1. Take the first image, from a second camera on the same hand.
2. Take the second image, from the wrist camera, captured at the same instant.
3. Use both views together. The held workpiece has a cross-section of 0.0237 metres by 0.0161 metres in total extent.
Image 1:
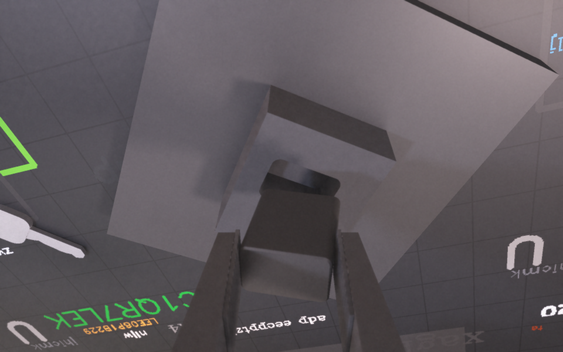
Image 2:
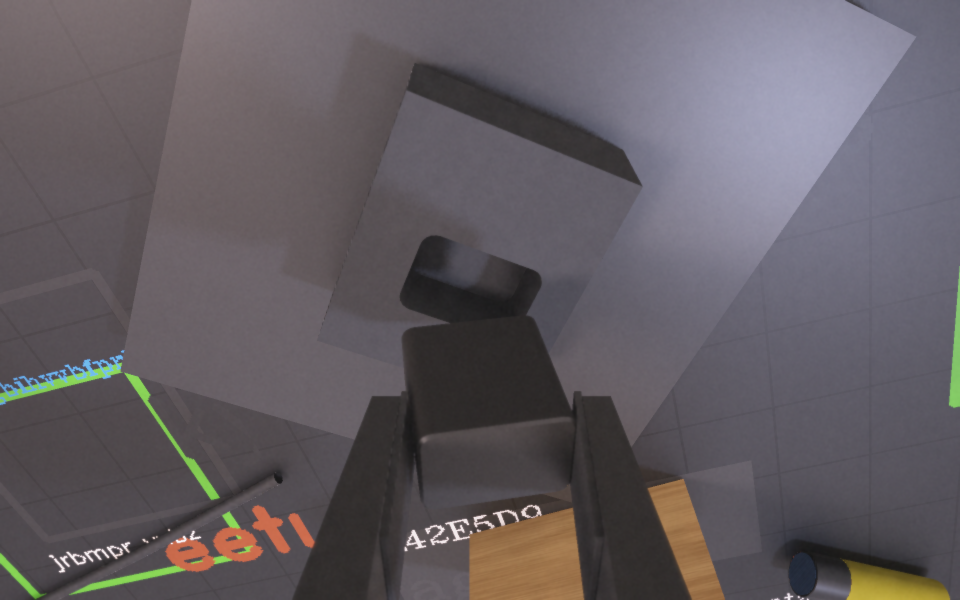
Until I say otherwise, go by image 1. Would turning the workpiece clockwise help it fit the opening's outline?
Yes.
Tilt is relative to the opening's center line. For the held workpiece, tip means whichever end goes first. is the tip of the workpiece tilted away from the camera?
yes
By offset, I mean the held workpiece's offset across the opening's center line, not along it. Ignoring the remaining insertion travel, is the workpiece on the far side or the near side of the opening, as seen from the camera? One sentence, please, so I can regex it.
It is on the near side.
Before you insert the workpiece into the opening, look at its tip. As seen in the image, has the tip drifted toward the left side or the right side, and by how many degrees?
The right side, 9 degrees
